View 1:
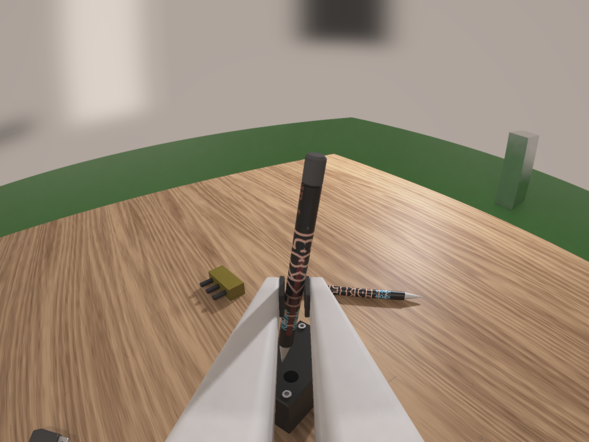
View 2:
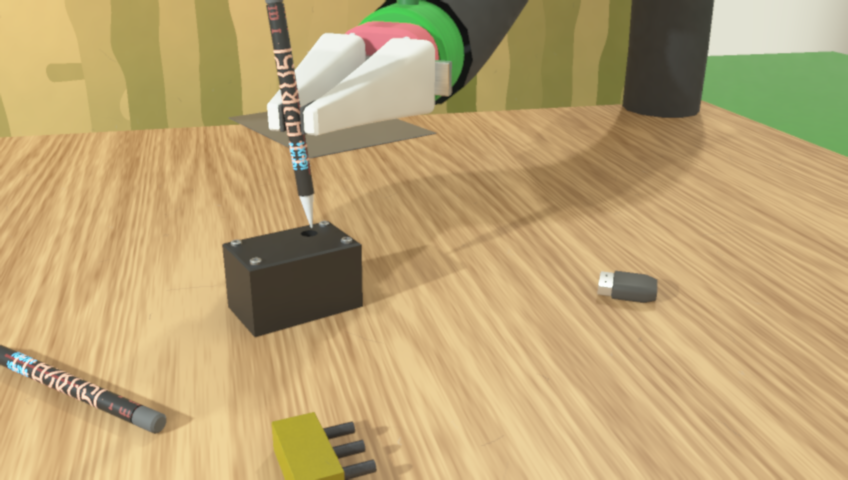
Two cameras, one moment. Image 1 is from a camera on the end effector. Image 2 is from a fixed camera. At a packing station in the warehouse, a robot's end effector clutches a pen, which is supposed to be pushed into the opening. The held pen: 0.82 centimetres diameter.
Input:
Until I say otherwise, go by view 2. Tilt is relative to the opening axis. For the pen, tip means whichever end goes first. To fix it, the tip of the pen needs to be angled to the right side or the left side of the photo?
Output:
It needs to be angled to the left side.

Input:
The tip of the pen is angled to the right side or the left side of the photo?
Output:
It is angled to the right side.

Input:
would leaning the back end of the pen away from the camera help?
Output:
no

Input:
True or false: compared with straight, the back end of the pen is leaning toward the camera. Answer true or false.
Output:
false

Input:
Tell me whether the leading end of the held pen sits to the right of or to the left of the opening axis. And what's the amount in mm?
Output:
1 mm right

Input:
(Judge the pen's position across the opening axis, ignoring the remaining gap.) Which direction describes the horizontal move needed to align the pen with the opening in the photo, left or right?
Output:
Left

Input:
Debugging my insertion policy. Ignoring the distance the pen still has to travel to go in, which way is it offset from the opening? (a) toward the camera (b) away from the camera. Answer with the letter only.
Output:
a

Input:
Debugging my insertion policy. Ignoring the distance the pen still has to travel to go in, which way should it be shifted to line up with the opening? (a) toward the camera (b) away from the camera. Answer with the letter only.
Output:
b

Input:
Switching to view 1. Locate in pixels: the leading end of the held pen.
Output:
(282, 361)

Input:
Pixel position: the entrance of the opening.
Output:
(291, 376)

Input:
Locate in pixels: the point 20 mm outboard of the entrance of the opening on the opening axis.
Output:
(290, 355)

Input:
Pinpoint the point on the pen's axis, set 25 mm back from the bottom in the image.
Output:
(287, 332)

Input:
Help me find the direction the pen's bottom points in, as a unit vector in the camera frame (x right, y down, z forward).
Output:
[-0.13, 0.88, 0.46]

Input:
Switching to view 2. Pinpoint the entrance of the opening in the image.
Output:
(309, 233)

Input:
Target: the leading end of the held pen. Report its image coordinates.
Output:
(311, 227)

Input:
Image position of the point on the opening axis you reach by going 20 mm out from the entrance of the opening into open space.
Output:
(307, 196)

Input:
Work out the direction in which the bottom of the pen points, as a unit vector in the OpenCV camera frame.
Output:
[0.10, 0.93, 0.35]

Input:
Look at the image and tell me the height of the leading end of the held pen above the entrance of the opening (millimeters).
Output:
7

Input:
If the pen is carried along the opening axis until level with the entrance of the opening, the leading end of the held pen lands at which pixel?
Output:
(312, 239)

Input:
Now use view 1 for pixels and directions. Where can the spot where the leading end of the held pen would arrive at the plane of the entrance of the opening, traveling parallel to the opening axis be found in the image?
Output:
(282, 368)
